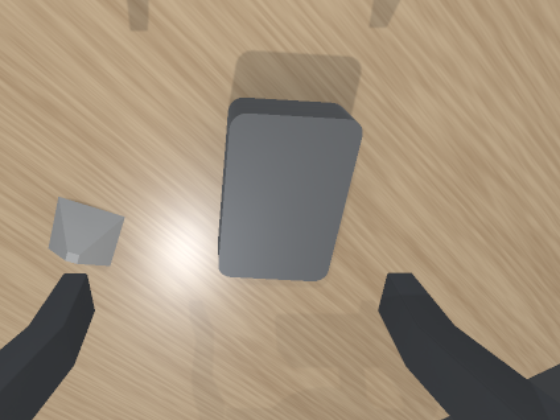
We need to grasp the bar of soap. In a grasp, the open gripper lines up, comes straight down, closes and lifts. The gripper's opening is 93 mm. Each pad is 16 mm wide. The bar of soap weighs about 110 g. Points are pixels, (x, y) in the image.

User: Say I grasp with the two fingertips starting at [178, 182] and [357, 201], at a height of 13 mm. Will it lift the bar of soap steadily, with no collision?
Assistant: Yes.
